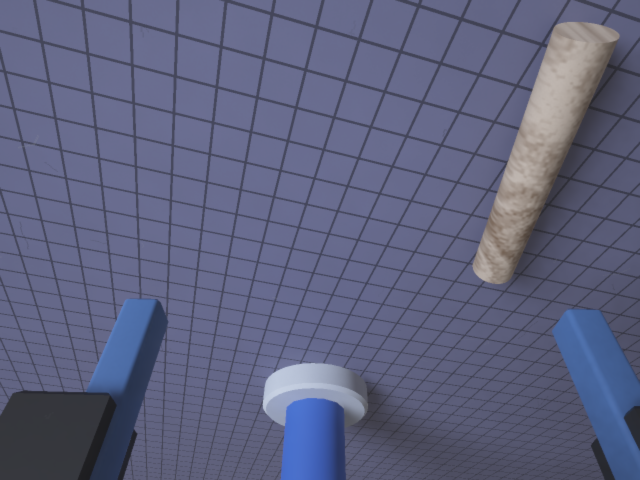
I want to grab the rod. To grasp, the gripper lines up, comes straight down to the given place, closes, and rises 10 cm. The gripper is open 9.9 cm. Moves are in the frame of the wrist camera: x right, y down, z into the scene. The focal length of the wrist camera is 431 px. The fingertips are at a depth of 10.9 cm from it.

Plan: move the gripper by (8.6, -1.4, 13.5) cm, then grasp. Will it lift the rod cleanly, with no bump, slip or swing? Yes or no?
Yes
